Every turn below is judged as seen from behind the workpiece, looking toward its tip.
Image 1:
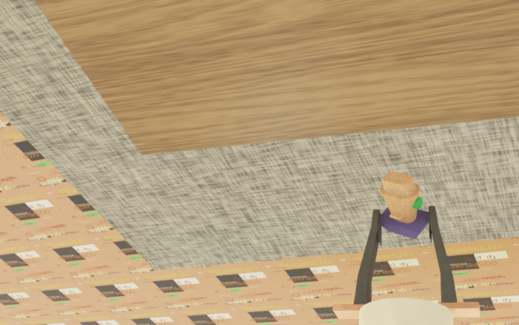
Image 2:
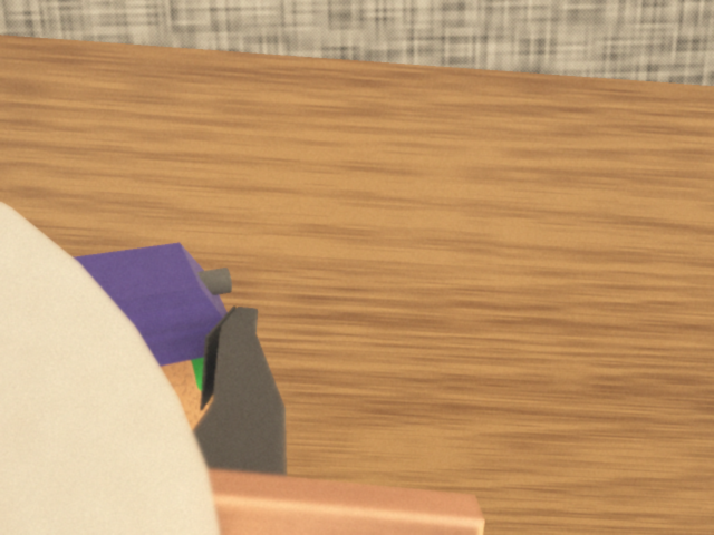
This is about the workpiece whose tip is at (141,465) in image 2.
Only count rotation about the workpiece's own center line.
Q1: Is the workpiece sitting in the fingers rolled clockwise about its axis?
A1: No
